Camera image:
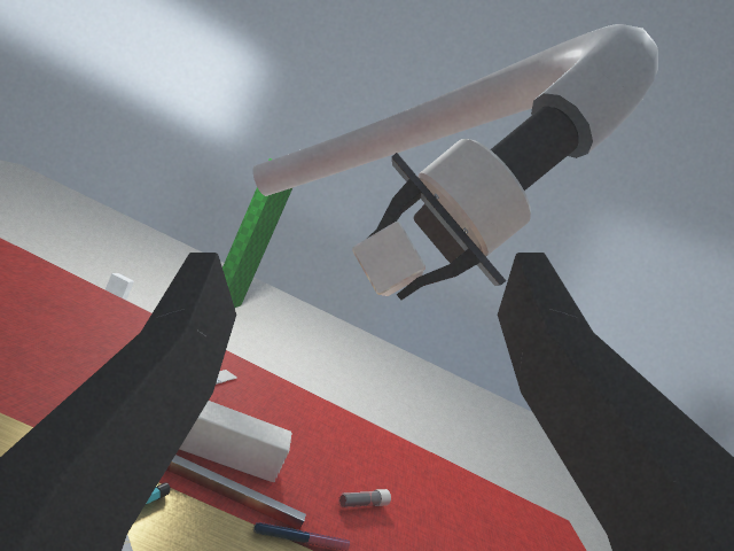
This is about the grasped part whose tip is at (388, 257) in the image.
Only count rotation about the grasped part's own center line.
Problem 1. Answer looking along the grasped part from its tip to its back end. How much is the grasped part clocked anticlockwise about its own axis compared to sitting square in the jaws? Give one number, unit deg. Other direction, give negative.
-9
